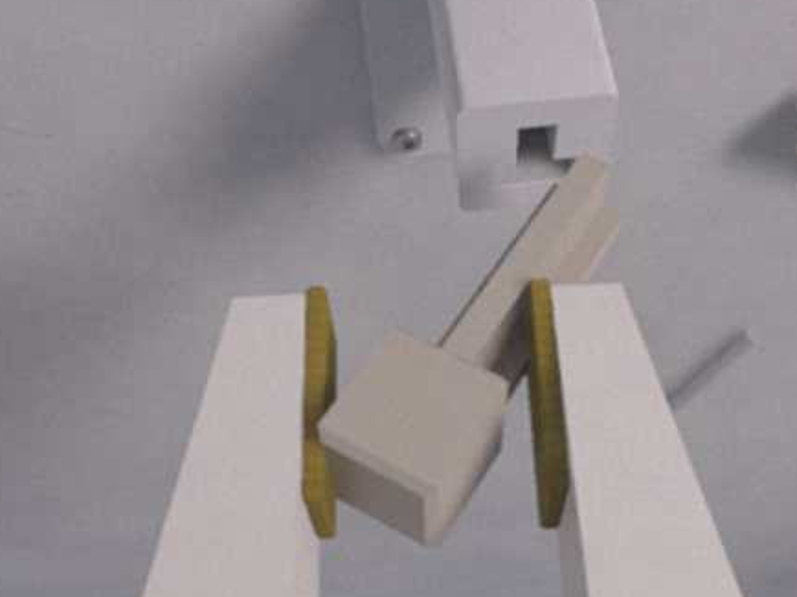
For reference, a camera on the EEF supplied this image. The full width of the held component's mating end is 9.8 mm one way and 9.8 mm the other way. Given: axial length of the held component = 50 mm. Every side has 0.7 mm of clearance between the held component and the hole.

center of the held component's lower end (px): (593, 183)
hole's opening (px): (534, 156)
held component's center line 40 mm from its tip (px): (425, 424)
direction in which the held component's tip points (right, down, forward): [0.50, -0.74, 0.46]
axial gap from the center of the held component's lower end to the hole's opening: 10.7 mm
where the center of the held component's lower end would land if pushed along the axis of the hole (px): (578, 117)
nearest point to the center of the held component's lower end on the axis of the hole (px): (547, 221)
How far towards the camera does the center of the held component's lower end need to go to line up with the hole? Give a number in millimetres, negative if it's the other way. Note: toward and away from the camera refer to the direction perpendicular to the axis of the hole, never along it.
-5.4
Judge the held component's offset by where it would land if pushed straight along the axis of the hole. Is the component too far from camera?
No
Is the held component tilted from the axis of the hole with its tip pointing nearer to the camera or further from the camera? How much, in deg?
further, 14°
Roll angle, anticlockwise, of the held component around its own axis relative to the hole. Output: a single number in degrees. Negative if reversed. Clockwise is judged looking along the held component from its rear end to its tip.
-1
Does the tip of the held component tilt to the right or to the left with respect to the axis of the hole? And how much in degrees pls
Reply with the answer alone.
right, 35°
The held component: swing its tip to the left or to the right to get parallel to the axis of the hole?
left
